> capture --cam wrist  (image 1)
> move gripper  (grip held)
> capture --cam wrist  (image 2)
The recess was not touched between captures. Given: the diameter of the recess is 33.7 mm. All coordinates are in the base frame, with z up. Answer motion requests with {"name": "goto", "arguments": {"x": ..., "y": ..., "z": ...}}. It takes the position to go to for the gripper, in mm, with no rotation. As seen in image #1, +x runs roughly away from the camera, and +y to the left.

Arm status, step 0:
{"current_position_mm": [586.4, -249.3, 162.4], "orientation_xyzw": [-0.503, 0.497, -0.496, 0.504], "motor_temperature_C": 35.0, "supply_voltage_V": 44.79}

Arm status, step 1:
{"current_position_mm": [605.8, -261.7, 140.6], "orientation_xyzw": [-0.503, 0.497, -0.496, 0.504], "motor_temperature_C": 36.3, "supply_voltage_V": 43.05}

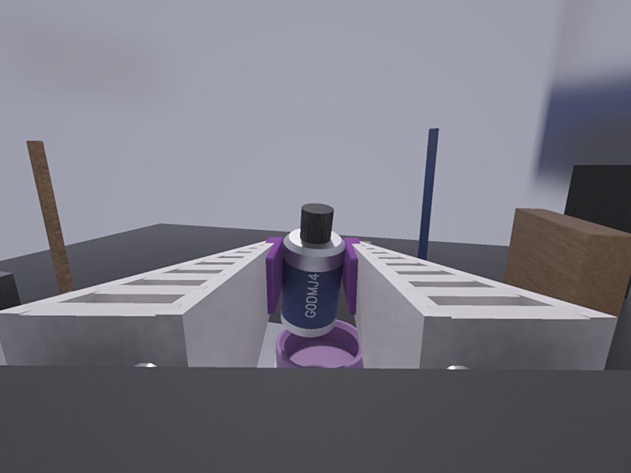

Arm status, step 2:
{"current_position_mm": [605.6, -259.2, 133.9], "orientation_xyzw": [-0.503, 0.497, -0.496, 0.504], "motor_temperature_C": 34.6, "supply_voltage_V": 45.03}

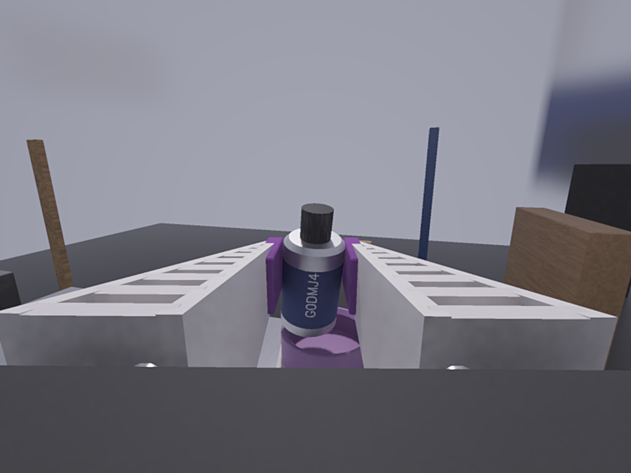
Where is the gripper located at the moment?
[605.6, -259.2, 133.9]
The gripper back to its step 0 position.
{"name": "goto", "arguments": {"x": 586.4, "y": -249.3, "z": 162.4}}
